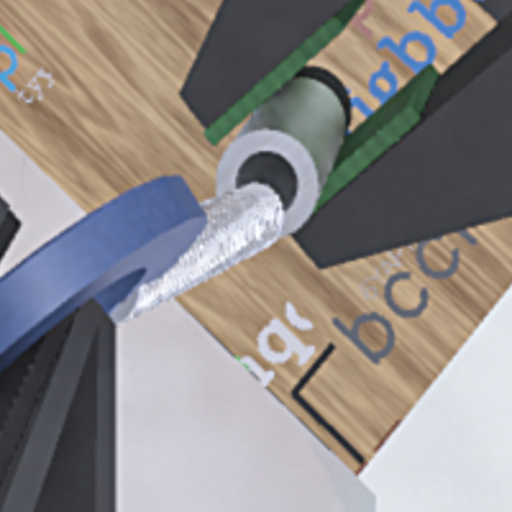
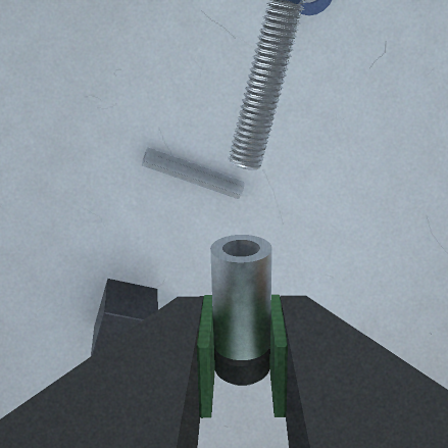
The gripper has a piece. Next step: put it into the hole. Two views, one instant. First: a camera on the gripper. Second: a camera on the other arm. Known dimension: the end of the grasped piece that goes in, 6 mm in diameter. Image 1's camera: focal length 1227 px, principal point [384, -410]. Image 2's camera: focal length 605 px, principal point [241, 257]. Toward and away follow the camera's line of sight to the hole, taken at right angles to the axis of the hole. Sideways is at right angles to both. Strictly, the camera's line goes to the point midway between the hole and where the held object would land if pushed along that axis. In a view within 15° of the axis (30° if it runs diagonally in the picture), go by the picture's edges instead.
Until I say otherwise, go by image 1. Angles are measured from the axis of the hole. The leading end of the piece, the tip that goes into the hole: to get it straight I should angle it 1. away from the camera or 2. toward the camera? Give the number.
2
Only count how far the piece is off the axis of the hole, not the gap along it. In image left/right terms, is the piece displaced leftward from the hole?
No
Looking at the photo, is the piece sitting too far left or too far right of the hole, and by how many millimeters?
Too far right, 0.7 mm
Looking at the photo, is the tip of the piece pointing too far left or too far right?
It's pointing too far right.
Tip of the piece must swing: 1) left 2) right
1
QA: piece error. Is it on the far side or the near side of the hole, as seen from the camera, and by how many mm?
Near side, 4.2 mm
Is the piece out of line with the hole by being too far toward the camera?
Yes
